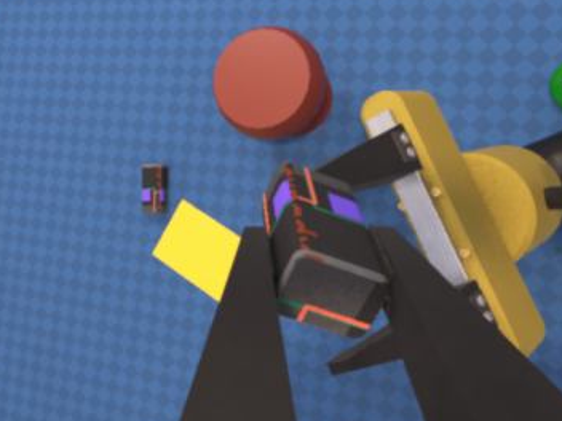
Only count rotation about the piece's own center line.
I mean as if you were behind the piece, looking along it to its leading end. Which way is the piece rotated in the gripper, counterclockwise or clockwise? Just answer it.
Clockwise
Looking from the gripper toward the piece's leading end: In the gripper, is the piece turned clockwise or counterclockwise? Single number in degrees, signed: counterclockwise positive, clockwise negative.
-21
